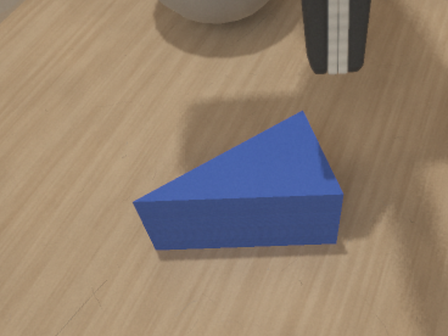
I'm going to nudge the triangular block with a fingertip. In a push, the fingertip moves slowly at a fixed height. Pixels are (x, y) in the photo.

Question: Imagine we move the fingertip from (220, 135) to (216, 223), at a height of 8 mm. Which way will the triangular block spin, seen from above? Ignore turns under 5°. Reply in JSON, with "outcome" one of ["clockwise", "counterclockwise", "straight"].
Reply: {"outcome": "counterclockwise"}
